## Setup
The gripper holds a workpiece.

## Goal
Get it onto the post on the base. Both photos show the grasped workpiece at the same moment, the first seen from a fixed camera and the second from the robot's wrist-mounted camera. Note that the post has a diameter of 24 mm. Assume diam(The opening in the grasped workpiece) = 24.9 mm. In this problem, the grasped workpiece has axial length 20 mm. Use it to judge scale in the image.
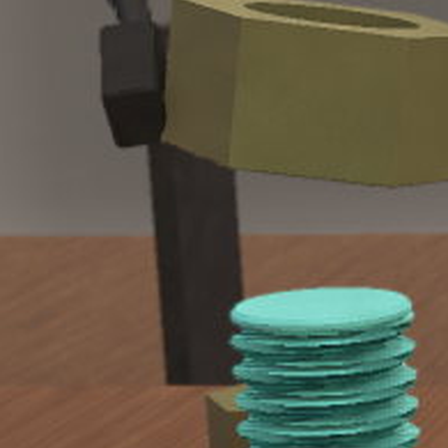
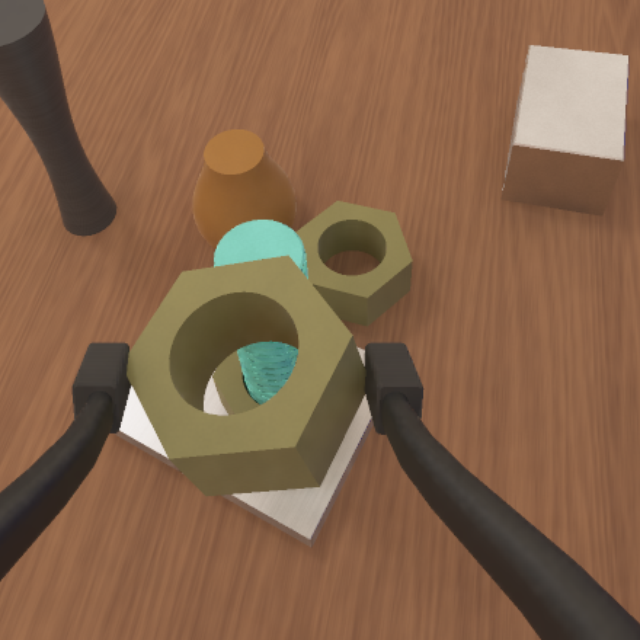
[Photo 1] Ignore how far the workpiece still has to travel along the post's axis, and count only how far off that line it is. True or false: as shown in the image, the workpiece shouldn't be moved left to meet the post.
False
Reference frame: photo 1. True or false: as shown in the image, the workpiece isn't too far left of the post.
True
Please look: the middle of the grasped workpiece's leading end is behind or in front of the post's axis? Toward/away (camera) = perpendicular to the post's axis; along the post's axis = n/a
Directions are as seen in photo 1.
behind
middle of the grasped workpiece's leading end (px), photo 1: (317, 160)
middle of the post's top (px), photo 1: (320, 303)
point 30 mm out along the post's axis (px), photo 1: (305, 67)
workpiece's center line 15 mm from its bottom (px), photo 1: (328, 54)
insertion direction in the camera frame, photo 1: [0.03, 0.97, 0.25]
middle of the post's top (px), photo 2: (258, 254)
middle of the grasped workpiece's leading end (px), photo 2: (261, 396)
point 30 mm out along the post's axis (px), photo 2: (244, 178)
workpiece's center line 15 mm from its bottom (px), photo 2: (240, 363)
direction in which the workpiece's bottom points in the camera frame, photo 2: [0.29, 0.60, 0.75]
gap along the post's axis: 12.8 mm
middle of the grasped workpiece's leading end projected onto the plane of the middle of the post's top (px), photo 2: (267, 421)
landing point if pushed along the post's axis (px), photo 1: (323, 249)
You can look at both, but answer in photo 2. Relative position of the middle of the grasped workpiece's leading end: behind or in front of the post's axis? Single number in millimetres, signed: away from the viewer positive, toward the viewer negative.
-43.4
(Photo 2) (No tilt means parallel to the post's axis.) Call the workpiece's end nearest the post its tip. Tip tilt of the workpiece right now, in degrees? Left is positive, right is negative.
-9°
